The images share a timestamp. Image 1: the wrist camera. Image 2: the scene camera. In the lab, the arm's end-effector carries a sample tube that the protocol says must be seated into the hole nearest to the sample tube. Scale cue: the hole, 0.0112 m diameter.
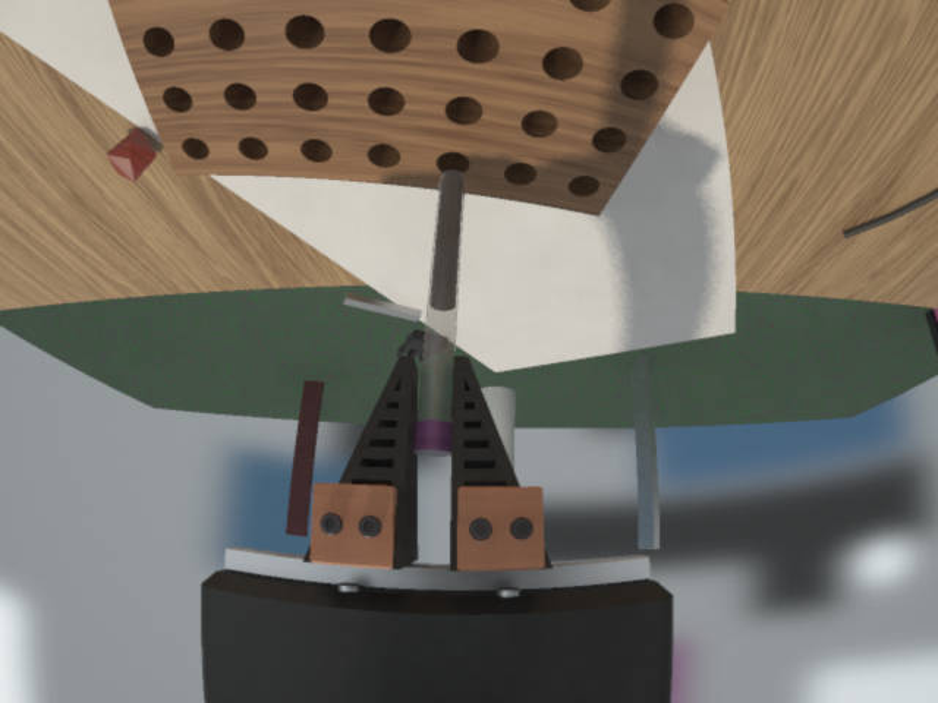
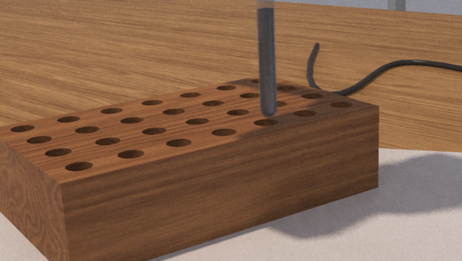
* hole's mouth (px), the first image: [452, 163]
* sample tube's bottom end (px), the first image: [453, 173]
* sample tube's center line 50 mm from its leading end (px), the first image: [442, 305]
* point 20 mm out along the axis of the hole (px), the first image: [449, 208]
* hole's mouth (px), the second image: [265, 122]
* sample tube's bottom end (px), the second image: [268, 117]
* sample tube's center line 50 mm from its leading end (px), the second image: [265, 9]
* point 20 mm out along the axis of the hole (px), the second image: [264, 80]
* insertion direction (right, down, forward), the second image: [0.05, 0.96, 0.29]
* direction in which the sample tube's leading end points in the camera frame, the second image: [0.05, 0.96, 0.29]
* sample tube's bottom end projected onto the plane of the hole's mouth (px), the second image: [268, 123]
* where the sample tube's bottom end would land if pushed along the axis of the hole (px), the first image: [453, 168]

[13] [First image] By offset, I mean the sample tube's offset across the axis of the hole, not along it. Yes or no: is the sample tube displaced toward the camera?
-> No

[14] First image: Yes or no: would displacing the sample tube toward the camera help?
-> Yes

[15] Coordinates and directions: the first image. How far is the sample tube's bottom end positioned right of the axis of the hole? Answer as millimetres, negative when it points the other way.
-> 0.3
